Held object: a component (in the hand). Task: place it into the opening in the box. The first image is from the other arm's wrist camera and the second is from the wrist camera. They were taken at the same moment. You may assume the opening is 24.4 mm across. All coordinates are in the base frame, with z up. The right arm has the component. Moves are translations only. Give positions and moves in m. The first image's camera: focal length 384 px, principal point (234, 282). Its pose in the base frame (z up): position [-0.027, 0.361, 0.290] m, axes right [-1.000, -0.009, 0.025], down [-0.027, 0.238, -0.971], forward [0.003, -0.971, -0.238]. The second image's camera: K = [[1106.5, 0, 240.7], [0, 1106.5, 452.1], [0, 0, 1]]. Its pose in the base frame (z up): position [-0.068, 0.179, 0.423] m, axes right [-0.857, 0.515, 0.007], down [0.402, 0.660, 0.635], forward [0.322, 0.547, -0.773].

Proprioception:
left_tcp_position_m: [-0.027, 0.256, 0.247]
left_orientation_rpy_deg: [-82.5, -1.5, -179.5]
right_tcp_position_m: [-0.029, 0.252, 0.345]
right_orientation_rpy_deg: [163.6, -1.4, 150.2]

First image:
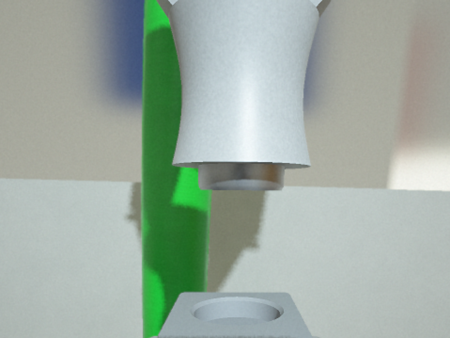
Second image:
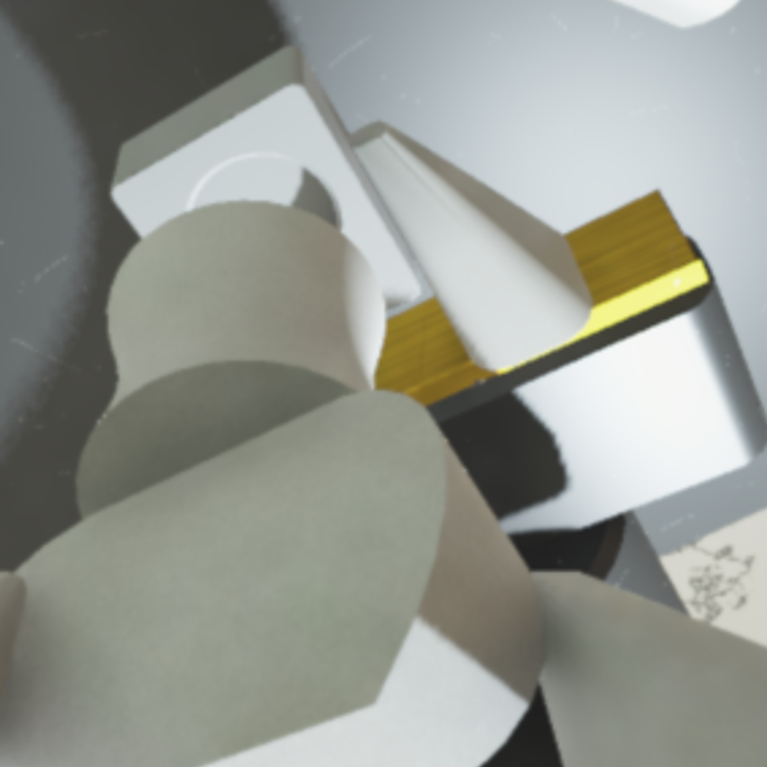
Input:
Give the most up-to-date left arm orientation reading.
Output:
[-82.5, -1.5, -179.5]

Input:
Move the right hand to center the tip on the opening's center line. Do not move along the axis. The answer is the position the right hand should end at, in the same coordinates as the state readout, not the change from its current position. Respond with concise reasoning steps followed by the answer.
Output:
Now at [-0.029, 0.252, 0.345]
Move by [0.001, 0.006, 0.000]
x: -0.029 + 0.001 = -0.028
y: 0.252 + 0.006 = 0.258
z: 0.345 + 0.000 = 0.345
=> [-0.028, 0.258, 0.345]

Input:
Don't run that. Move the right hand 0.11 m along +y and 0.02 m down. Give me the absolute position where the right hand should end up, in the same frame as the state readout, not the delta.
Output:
[-0.029, 0.362, 0.325]
